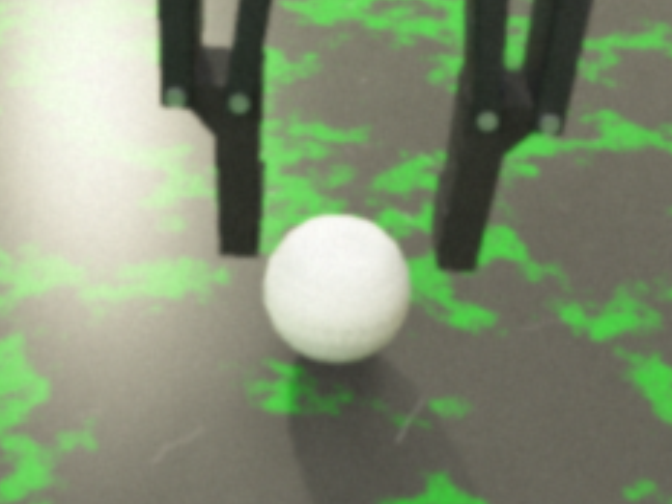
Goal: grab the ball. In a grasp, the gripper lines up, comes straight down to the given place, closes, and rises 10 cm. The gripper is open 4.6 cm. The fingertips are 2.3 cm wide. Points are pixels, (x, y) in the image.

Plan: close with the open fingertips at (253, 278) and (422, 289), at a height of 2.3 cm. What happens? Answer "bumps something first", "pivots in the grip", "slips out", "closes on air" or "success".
success
